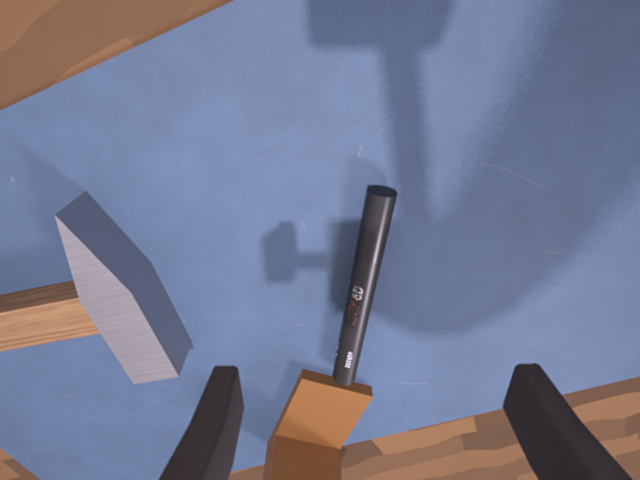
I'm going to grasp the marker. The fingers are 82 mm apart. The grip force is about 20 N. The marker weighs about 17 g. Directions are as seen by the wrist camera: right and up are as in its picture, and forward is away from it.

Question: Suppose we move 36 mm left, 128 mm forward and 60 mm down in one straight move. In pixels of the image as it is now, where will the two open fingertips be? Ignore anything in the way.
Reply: (223, 409) and (355, 408)

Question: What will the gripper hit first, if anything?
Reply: Nothing

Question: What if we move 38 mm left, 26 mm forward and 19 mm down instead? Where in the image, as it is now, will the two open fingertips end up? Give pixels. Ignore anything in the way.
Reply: (153, 414) and (372, 413)

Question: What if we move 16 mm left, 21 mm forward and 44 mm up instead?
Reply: (207, 245) and (435, 243)

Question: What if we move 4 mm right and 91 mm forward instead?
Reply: (281, 326) and (435, 325)

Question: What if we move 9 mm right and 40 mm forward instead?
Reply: (282, 352) and (484, 351)

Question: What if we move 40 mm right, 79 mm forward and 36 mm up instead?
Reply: (351, 258) and (515, 257)

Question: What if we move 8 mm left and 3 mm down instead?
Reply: (214, 399) and (480, 397)
